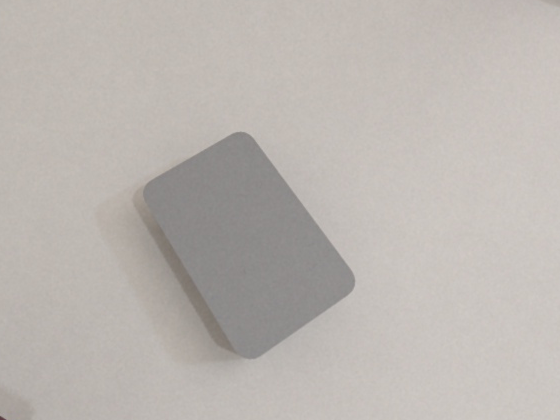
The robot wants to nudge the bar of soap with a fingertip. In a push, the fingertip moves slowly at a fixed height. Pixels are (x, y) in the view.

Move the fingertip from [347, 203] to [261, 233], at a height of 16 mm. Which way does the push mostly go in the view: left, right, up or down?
left

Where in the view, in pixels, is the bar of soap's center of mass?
[245, 242]

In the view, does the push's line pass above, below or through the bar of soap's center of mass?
Through it

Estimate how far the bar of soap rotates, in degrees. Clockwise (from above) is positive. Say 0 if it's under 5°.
0
